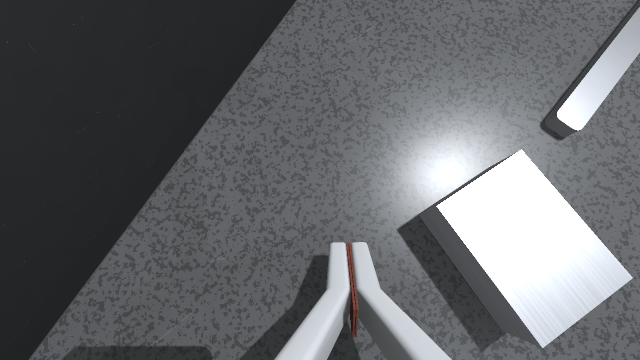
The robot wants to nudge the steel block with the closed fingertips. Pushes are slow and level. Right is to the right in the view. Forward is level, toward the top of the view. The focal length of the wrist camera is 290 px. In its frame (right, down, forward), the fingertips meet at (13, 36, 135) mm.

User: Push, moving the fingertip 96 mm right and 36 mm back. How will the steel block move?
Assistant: It slides, and turns counterclockwise by about 25° (seen from above).
